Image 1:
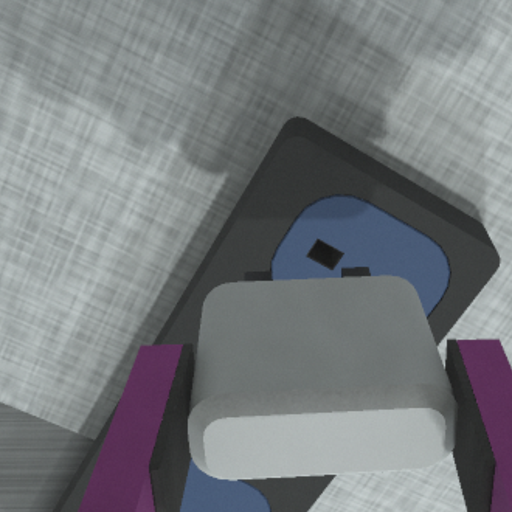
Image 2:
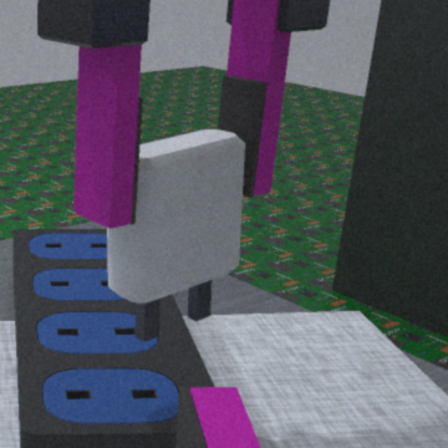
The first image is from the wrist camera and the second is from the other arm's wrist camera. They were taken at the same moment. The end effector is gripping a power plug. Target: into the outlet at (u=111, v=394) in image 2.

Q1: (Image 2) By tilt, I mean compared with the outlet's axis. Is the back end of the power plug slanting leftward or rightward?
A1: It slants leftward.
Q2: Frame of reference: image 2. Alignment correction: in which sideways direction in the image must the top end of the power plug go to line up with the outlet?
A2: Right
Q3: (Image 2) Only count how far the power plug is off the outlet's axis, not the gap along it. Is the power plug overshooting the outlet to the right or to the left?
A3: right
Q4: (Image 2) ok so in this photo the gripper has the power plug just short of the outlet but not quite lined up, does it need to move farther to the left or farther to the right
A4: farther to the left
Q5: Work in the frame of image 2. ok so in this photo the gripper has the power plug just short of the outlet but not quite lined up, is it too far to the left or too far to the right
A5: too far to the right
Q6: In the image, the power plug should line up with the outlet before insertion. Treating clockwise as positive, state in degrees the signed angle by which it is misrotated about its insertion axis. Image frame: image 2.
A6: -32°
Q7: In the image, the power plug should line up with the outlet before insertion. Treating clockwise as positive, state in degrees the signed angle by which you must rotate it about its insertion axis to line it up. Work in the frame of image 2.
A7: +32°
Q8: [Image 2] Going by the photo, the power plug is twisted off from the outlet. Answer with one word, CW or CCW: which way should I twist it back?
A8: CW
